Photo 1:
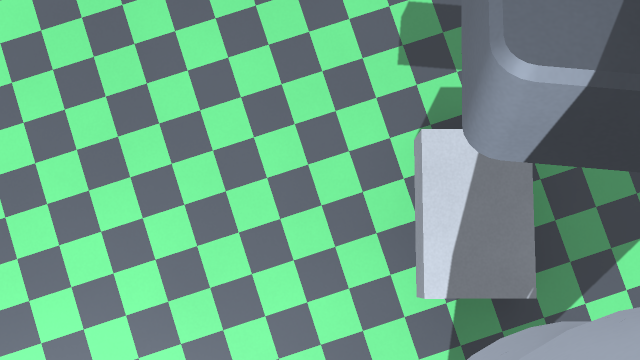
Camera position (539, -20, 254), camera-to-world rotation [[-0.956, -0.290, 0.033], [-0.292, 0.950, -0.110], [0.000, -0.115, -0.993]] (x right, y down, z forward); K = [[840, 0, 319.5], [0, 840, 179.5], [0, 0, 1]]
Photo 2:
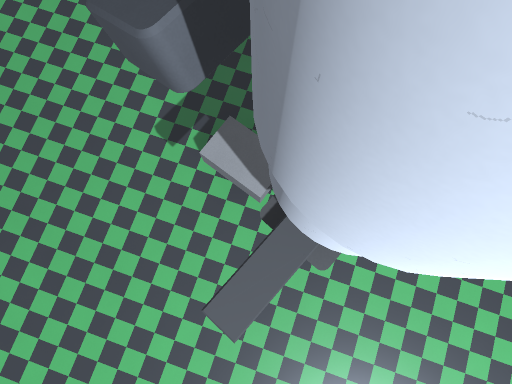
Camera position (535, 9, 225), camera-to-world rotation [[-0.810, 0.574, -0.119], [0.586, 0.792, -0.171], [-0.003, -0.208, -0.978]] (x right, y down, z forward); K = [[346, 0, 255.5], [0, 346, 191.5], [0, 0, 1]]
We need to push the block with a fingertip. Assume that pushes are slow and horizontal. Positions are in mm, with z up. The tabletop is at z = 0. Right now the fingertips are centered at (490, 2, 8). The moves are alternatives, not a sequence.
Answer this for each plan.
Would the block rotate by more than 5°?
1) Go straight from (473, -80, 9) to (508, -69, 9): Yes.
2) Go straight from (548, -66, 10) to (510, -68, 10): Yes.
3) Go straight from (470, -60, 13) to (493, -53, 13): No.
